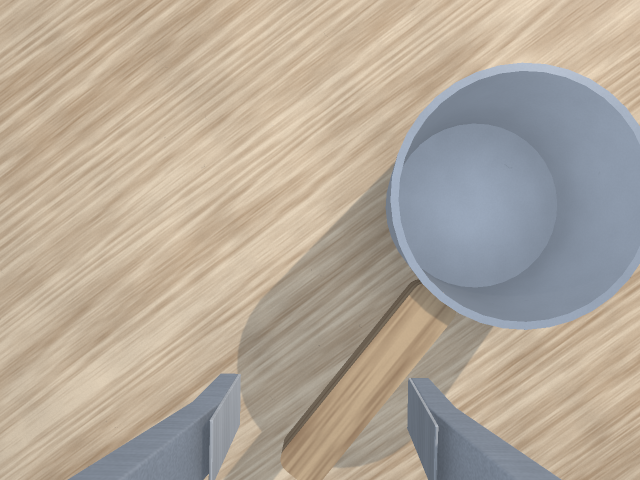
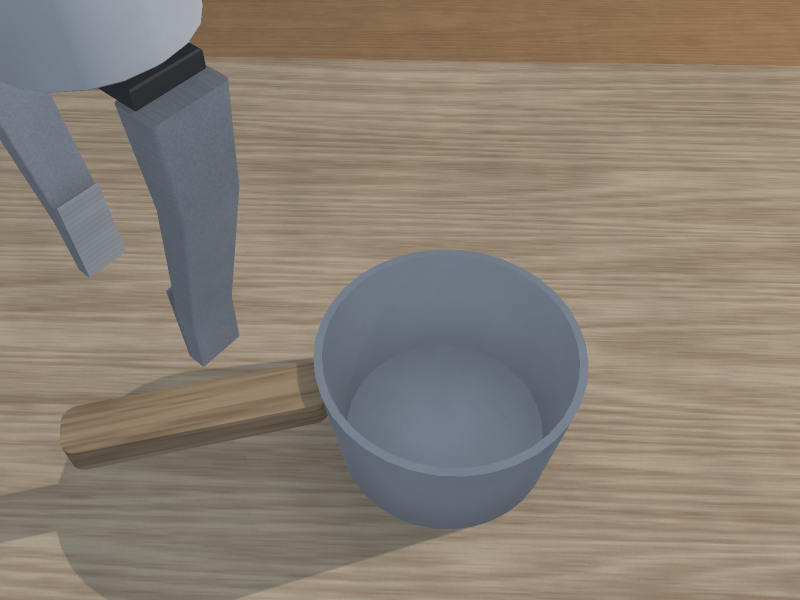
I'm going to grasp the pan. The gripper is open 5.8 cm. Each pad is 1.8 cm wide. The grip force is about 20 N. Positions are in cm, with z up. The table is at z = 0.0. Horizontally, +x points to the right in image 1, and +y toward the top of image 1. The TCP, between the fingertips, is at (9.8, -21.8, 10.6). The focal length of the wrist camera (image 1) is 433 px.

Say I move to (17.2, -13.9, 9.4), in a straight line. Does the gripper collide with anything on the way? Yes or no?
No

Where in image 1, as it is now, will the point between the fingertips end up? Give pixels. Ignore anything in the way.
(525, 176)
